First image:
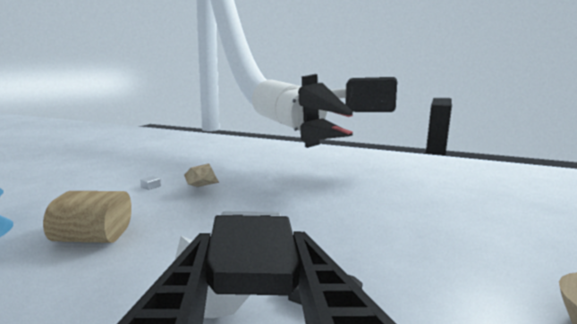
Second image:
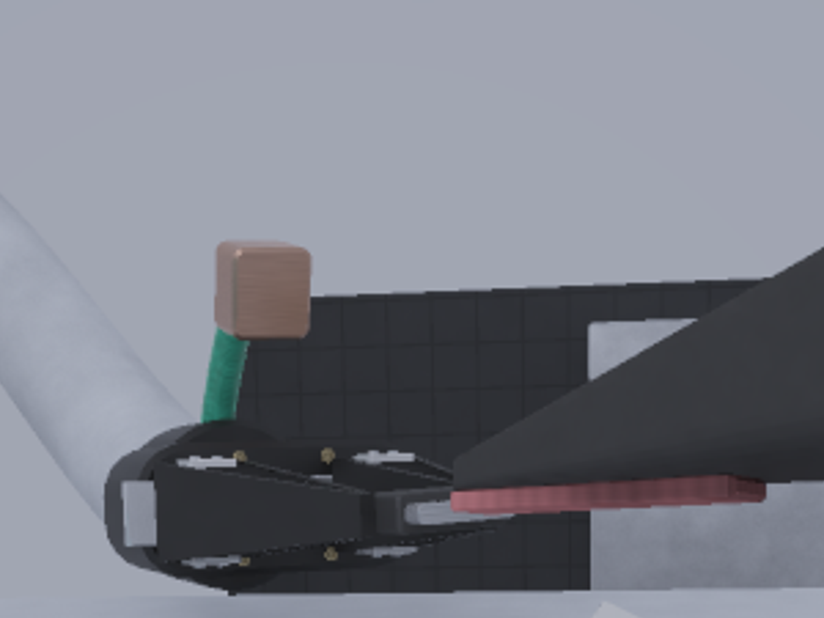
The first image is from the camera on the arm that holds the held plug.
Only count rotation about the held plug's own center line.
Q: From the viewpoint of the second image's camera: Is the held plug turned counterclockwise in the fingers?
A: yes
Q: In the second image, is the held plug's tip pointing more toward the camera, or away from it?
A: toward
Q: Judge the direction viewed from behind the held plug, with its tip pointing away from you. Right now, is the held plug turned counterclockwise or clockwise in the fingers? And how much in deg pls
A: clockwise, 2°
